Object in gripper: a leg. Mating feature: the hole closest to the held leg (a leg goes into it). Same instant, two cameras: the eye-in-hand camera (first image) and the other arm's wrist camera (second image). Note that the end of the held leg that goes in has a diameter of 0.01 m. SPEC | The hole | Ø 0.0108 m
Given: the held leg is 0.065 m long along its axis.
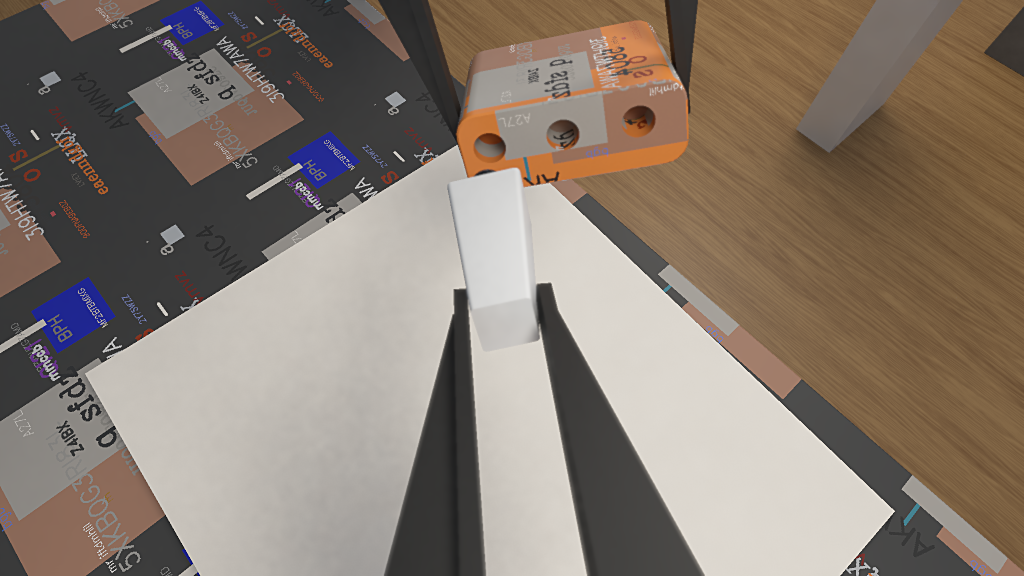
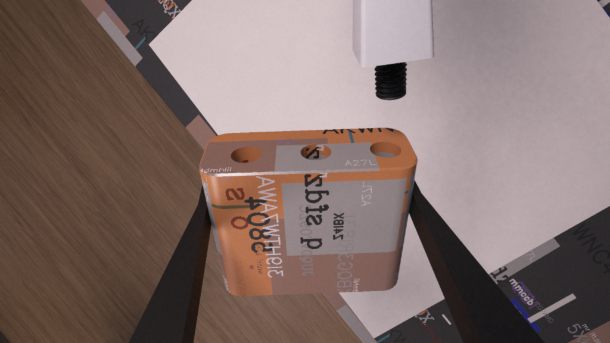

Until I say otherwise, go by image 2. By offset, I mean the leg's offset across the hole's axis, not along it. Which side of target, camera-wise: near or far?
Far.

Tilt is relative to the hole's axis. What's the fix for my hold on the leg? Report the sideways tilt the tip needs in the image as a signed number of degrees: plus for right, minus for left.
-6°

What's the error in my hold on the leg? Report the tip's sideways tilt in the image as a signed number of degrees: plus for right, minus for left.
6°

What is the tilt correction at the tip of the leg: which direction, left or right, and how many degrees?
Left, 6°
